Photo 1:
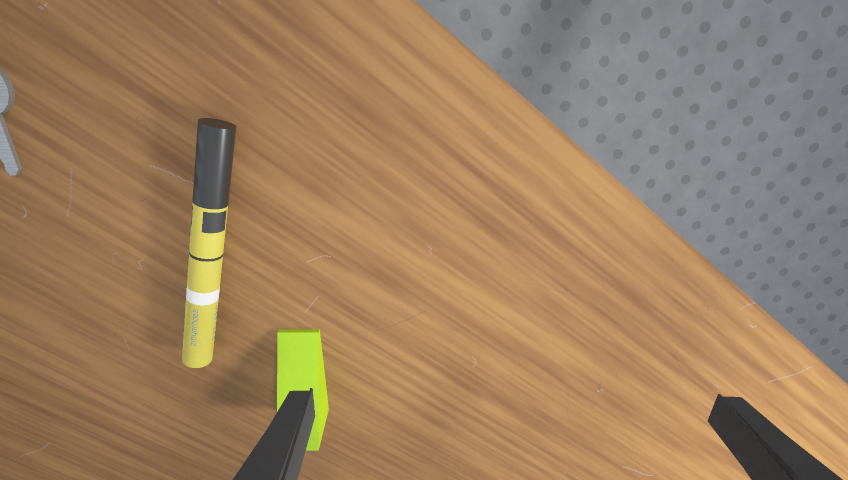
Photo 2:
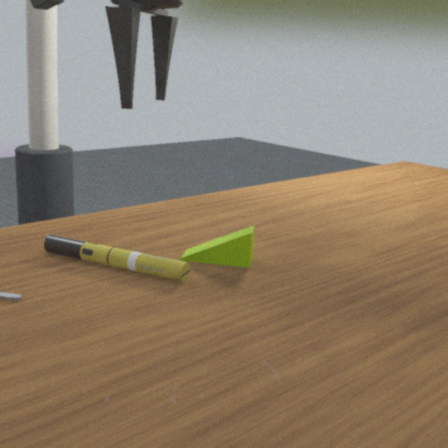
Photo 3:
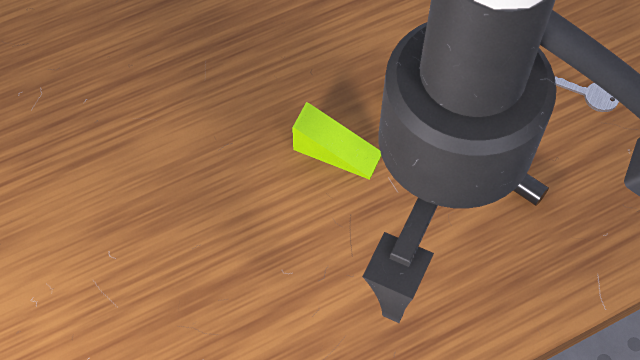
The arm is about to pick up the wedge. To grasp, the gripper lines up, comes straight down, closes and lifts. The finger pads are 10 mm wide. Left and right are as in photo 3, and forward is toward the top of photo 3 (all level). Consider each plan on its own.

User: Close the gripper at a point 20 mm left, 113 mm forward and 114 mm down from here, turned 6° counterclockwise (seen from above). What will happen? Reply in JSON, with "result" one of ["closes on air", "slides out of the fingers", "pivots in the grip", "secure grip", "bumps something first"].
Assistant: {"result": "bumps something first"}

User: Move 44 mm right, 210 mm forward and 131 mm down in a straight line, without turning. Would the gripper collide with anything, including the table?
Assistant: Yes

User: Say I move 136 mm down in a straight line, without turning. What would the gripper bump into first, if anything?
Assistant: The table

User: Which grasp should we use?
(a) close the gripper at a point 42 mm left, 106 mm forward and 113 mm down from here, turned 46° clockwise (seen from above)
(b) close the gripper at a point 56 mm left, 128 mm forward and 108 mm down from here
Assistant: (b)

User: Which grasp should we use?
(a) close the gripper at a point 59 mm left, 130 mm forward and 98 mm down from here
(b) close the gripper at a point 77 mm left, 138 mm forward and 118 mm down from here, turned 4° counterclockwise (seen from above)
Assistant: (b)

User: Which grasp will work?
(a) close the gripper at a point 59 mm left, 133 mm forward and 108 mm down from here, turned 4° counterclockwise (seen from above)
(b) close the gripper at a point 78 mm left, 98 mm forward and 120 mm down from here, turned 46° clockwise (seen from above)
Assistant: (a)

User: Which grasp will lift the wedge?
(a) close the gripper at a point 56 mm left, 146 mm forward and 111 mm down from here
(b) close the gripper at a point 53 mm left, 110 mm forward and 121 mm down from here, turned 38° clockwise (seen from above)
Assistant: (a)

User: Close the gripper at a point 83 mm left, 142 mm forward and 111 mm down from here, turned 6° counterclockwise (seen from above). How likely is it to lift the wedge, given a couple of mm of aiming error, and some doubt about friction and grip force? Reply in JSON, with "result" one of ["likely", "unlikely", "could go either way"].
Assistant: {"result": "could go either way"}

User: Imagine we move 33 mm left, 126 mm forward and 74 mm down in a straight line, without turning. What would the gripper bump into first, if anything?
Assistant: Nothing
